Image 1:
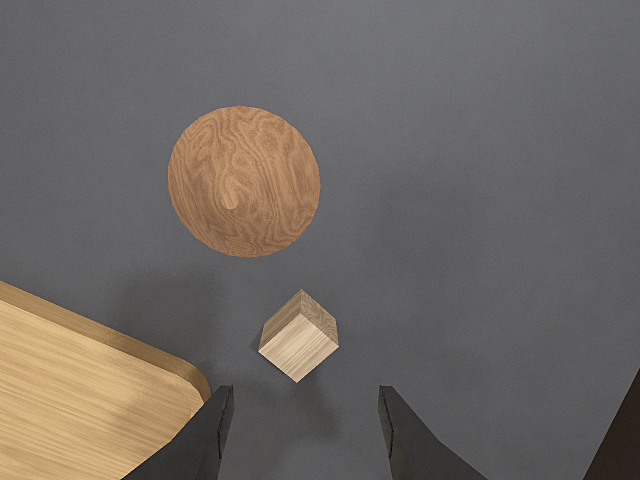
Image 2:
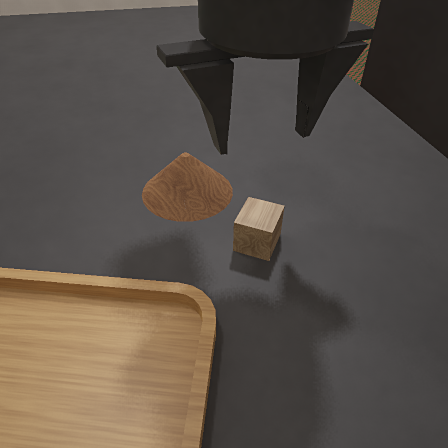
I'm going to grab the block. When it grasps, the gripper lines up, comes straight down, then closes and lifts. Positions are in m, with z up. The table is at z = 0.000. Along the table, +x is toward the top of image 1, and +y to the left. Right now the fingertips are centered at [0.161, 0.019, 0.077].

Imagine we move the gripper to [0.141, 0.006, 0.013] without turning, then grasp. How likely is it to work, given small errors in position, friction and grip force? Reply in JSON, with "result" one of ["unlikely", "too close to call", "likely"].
{"result": "unlikely"}

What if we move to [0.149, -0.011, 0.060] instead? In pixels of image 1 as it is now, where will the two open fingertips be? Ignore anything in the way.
[312, 389] and [437, 389]

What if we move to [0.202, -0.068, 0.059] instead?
[459, 272] and [595, 273]

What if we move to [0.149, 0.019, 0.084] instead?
[232, 436] and [380, 436]

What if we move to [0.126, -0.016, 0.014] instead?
[321, 366] and [416, 367]
